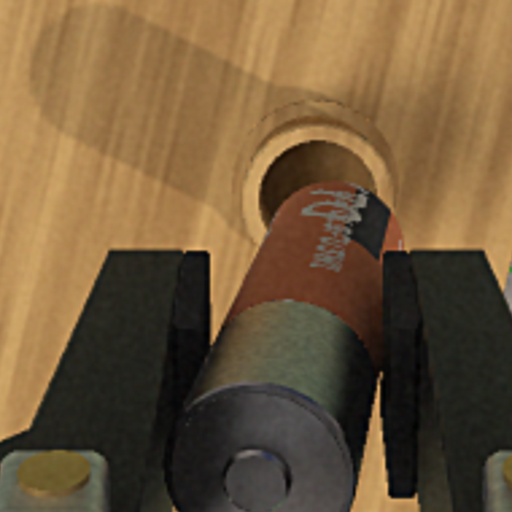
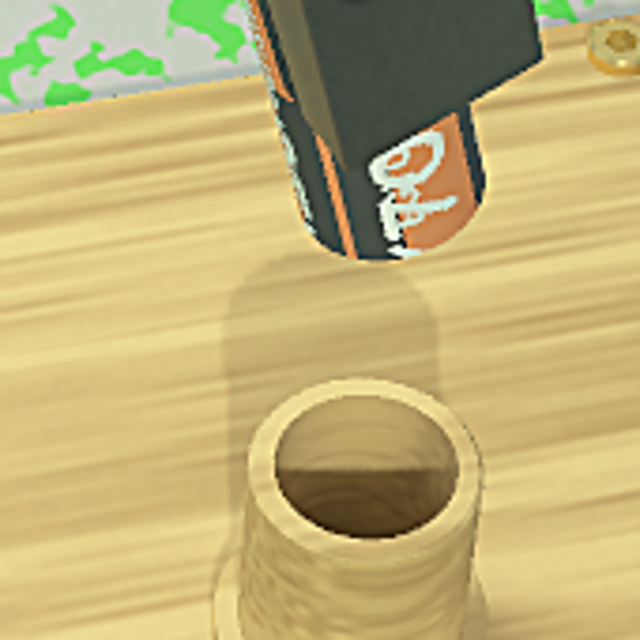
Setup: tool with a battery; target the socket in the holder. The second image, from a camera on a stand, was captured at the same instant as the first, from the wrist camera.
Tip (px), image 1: x=336, y=245
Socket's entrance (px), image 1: x=318, y=199
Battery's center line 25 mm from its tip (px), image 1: x=304, y=339
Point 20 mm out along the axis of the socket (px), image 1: x=321, y=219
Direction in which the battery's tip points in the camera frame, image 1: [0.14, -0.21, 0.97]
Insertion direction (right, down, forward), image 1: [0.00, -0.01, 1.00]
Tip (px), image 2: x=393, y=195
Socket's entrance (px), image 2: x=366, y=465
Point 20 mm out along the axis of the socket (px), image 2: x=383, y=302
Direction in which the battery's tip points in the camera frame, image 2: [0.16, 0.75, 0.64]
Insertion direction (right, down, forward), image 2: [-0.08, 0.74, 0.66]
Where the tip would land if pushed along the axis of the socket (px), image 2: x=363, y=480
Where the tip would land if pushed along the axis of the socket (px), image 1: x=327, y=207

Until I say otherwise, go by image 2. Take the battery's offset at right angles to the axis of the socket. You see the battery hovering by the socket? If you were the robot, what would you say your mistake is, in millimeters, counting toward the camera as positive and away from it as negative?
+1.6 mm

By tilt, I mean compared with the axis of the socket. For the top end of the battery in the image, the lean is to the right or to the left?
left

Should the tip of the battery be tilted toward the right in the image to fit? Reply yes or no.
no
